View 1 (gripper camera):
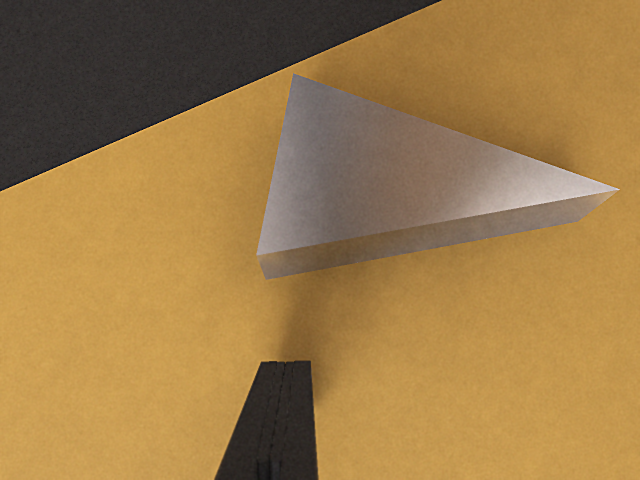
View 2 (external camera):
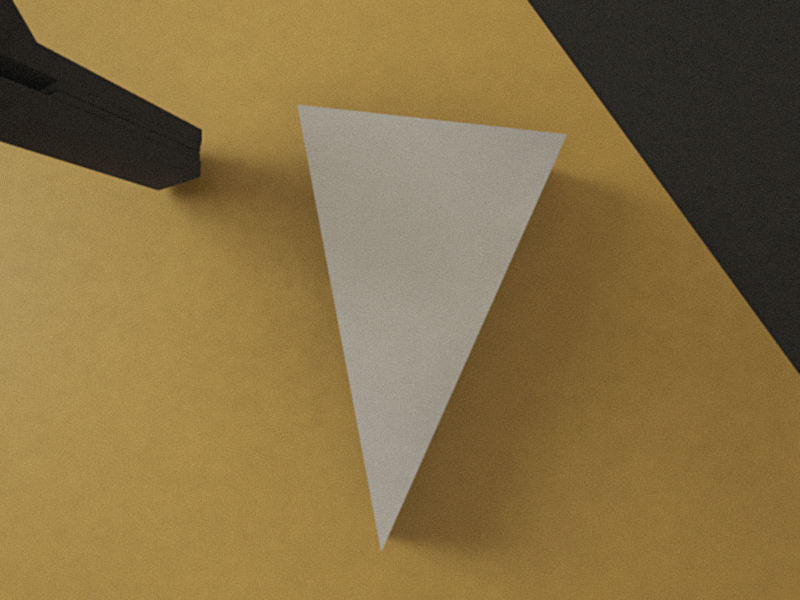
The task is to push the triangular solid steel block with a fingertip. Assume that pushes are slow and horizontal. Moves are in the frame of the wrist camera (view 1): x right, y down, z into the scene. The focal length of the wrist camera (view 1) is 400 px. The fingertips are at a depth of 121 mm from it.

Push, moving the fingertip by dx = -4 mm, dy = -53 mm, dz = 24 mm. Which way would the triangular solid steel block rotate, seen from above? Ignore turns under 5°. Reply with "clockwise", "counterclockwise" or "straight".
clockwise
